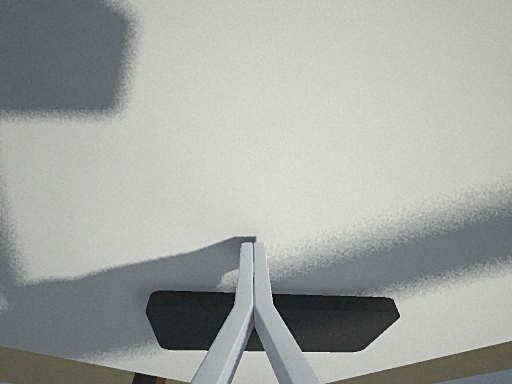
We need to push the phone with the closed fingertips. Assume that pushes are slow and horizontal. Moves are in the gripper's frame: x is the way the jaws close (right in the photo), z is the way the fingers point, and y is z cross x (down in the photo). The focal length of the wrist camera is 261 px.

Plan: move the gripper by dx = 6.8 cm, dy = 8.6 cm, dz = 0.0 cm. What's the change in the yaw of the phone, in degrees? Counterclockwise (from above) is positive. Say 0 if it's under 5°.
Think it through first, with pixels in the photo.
The push goes from (253, 256) to (351, 324).
In the photo, it goes mostly right.
The center of mass is at (270, 326).
The push's line passes above the center of mass.
Pushing right, above the center of mass, turns it clockwise.
Answer: -24

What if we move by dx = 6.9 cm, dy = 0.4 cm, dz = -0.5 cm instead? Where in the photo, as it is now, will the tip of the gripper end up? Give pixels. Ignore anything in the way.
(397, 267)

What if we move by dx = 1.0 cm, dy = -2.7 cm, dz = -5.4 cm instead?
(292, 373)
